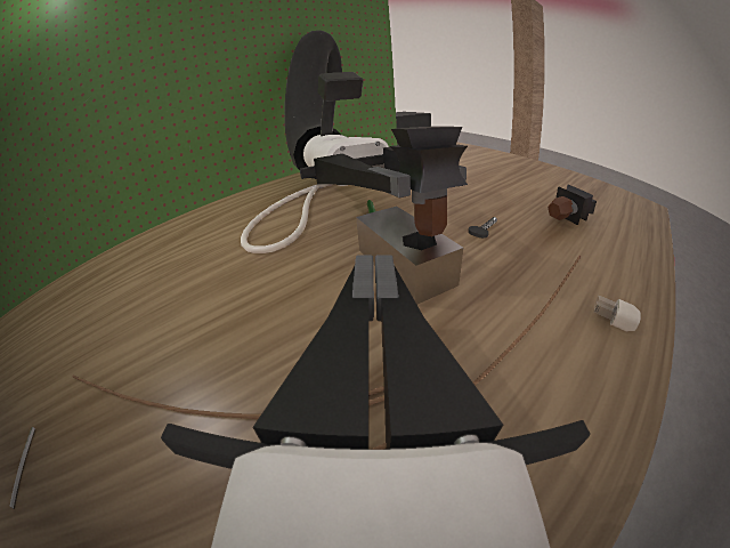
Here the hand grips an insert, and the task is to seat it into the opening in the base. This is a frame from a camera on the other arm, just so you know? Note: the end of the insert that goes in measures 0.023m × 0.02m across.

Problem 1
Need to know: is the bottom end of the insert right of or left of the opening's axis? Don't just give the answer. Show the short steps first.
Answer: Tip at (430, 231), opening at (419, 240)
Gap along the axis ≈ 4.1 mm
Pushed straight in, it lands at (430, 237)
Its miss has a component of 10.6 px right
Scale that way ≈ 1.53 px/mm
Offset = 10.6 / 1.53 = 6.9 mm
=> right
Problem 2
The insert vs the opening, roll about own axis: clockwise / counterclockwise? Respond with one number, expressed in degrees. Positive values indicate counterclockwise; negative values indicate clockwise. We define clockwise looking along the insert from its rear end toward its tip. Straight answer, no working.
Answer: -1
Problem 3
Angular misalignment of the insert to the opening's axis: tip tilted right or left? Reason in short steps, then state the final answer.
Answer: Tip at (430, 231)
50 mm back along its center line: (428, 154)
If it were straight, that would be at (431, 155)
The difference has a component of 2.7 px left
At about 1.7 px/mm, that's 2.7 / 1.7 = 1.6 mm
Its rear end leans asin(1.6 / 50) = 2° that way, so its tip points right
=> right
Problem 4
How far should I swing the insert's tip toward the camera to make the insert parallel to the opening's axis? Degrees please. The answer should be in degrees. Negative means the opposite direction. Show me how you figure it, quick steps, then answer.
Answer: If it were straight, the insert would be seen about 62° from end-on
It's seen about 67° from end-on
Its rear end leans 67 - 62 = 5° away from the camera, so its tip points toward the camera
=> -5
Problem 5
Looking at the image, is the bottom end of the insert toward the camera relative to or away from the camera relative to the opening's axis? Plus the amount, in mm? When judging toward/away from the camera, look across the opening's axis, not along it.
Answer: away, 5.1 mm
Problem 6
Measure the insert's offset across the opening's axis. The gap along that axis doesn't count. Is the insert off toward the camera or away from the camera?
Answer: away from the camera
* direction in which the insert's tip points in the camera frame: [0.09, 0.86, 0.49]
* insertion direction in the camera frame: [0.07, 0.82, 0.57]
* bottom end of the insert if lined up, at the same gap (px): (419, 234)
